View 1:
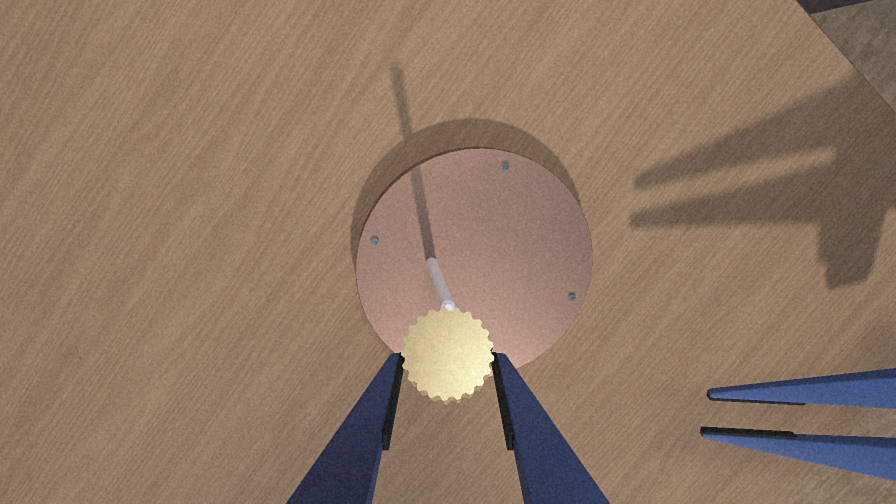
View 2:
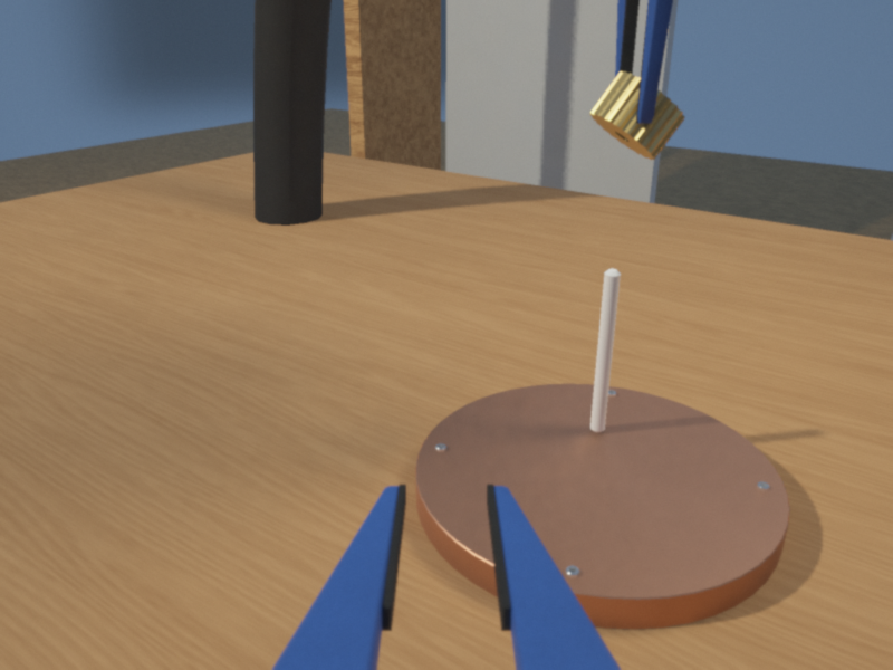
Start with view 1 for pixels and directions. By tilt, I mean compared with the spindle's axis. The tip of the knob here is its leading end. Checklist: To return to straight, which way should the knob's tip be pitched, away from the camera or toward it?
The tip should be pitched 37° toward the camera.
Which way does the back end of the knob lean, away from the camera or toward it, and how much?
Toward the camera, 37 degrees.
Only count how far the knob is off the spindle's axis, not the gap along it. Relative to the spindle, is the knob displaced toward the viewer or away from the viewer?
Toward the viewer
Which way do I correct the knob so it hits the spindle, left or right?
right
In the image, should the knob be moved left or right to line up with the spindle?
Right
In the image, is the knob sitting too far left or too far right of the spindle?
Left
